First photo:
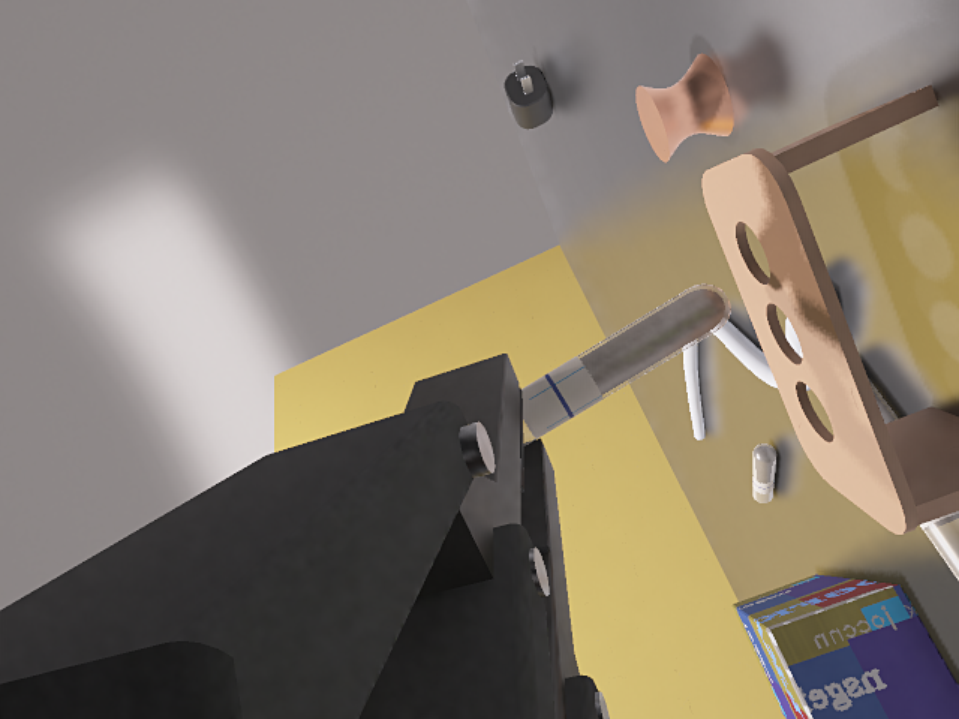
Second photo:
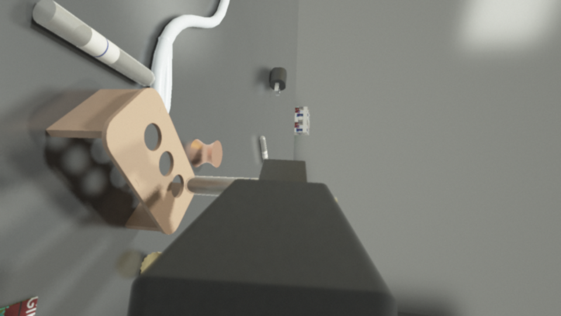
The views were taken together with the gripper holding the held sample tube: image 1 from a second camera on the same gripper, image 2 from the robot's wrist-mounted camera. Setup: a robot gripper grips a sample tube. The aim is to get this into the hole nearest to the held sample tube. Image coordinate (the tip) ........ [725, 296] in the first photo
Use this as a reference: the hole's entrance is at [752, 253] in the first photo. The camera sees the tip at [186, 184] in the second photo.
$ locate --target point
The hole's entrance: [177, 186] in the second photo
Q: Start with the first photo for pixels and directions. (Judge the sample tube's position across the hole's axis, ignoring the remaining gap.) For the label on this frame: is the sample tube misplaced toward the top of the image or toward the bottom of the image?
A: Bottom
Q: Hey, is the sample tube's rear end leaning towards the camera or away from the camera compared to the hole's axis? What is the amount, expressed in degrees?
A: Towards, 5°
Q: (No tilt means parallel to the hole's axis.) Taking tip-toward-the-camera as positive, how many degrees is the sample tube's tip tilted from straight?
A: -5 degrees
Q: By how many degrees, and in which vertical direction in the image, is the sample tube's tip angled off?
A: 8° up
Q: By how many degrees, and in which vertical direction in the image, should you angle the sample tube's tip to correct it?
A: 8° down
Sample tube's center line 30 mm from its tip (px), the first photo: [569, 389]
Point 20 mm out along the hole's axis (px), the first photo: [639, 302]
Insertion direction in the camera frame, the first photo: [0.91, -0.40, -0.14]
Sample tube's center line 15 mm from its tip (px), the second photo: [215, 186]
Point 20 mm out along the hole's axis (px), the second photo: [217, 188]
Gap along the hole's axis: 7.2 mm
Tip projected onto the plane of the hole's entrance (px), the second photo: [172, 183]
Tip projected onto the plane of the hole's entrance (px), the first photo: [767, 278]
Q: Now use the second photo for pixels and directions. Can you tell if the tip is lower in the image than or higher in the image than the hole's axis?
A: Higher
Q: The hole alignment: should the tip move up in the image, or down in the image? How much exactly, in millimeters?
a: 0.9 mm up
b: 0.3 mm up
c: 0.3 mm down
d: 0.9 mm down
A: d
